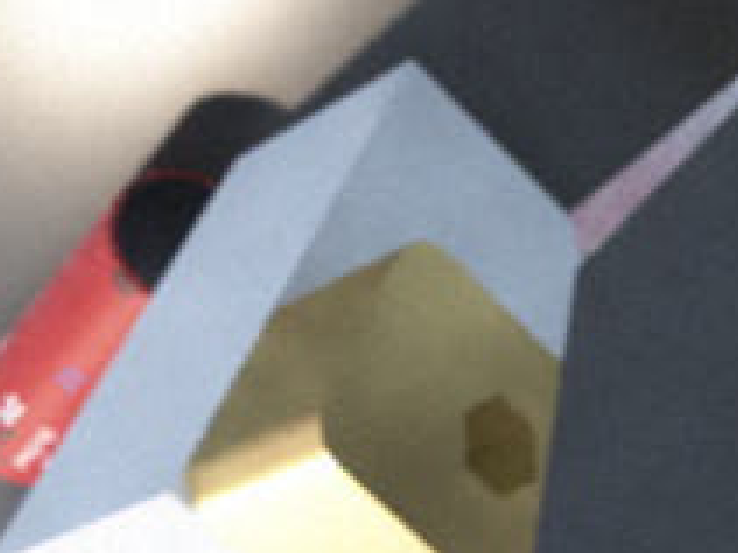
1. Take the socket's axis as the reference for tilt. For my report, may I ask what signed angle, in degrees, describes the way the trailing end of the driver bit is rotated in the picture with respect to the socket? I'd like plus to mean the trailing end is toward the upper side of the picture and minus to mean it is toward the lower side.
+11°

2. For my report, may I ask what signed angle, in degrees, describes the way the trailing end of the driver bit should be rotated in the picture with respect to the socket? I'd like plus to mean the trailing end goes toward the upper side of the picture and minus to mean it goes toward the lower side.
-11°

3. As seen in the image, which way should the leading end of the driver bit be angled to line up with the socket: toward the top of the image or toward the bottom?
top

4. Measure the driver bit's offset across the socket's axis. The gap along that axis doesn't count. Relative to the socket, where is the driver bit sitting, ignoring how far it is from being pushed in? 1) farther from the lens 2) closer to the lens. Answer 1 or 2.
1

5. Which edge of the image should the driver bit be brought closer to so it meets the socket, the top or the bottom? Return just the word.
bottom
